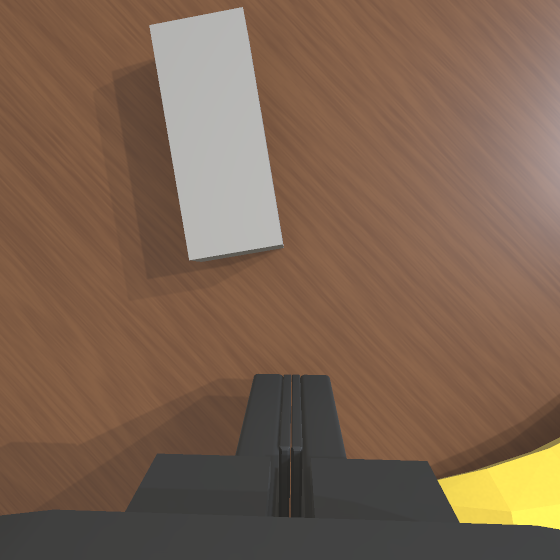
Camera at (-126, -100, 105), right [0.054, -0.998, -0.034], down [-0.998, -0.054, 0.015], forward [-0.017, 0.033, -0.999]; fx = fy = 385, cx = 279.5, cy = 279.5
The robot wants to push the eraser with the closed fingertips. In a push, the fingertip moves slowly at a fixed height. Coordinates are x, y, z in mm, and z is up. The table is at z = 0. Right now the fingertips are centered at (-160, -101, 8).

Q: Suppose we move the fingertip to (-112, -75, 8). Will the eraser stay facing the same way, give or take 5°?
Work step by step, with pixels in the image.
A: The push goes from (291, 408) to (196, 215).
In the image, it goes mostly up.
The center of mass is at (220, 143).
The push's line passes left of the center of mass.
Pushing up, left of the center of mass, turns it clockwise.
Answer: No.
